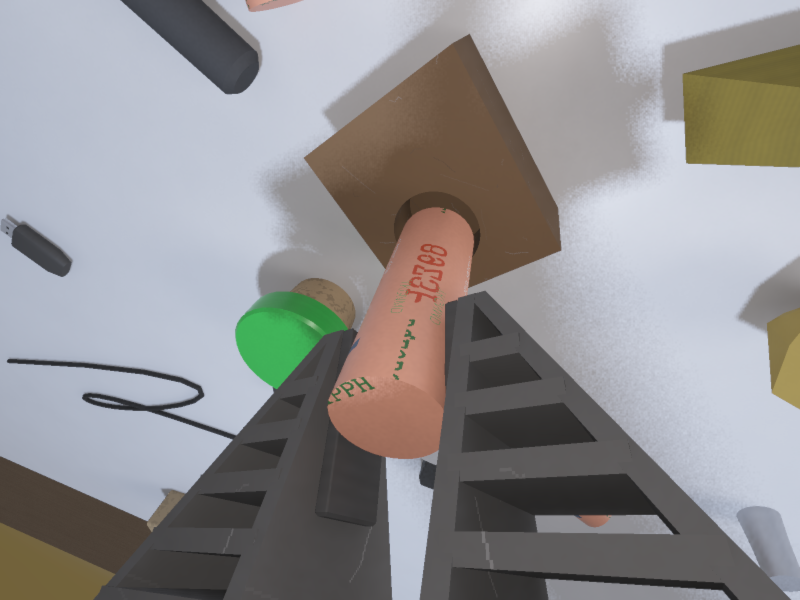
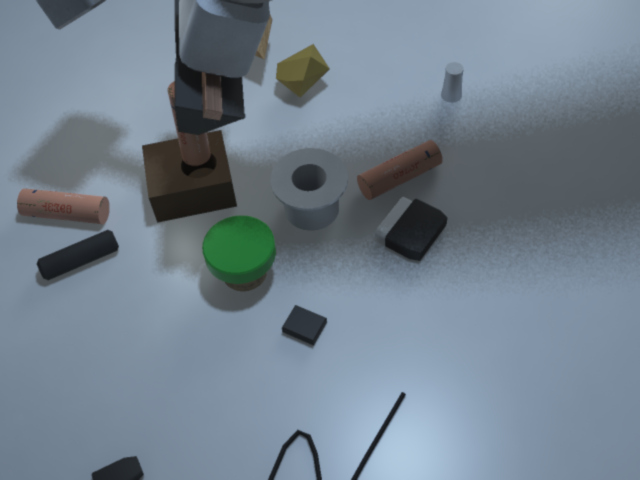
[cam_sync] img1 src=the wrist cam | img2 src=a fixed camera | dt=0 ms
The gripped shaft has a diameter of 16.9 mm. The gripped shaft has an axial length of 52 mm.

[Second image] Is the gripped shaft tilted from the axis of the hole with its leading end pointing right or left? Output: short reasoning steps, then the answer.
Leading end at [196, 155]
10 mm back along its center line: [193, 143]
If it were straight, that would be at [193, 144]
The difference has a component of 0.7 px right
At about 1.71 px/mm, that's 0.7 / 1.71 = 0.4 mm
Its rear end leans asin(0.4 / 10) = 2° that way, so its leading end points left
=> Left
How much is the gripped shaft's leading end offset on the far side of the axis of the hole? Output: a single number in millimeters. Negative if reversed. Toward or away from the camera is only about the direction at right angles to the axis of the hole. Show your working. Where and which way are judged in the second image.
The second image: leading end at [196, 155], hole at [198, 164]
The first image: leading end at [437, 241], hole at [435, 233]
Let g be the gap along the axis, d the offset away from the second image's camera, and s the offset to the right in the second image
s ≈ 0.0 mm
In the second image it looks 5.4 mm out along the axis: 0.66 g + 0.75 d = 5.4
In the first image it looks 1.5 mm out along the axis: 0.48 g - 0.74 d + 0.48 s = 1.5
Solving: g = 6.0 mm, d = 1.9 mm
=> +1.9
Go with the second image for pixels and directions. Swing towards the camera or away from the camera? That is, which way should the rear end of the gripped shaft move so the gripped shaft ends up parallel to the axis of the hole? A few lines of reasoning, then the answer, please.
If it were straight, the gripped shaft would be seen about 42° from end-on
It's seen about 45° from end-on
Its rear end leans 45 - 42 = 3° away from the camera, so its leading end points towards the camera
=> Towards
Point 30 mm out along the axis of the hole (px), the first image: [405, 303]
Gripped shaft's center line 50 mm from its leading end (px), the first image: [390, 409]
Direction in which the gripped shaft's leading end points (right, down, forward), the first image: [0.20, -0.58, 0.79]
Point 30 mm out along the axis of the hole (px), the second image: [189, 130]
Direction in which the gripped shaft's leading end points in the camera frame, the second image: [0.02, 0.62, 0.78]
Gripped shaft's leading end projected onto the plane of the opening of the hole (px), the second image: [198, 161]
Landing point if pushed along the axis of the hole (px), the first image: [442, 230]
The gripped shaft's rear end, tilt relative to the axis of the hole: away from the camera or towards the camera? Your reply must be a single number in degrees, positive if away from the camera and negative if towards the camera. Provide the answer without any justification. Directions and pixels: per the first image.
-1
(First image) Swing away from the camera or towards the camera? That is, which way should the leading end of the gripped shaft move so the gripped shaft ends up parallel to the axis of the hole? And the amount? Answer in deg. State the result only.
Towards, 1°
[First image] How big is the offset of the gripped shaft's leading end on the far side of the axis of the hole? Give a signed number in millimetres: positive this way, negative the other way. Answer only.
-1.6
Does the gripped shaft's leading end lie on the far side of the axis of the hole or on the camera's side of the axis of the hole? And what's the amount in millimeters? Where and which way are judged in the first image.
Camera's side, 1.6 mm
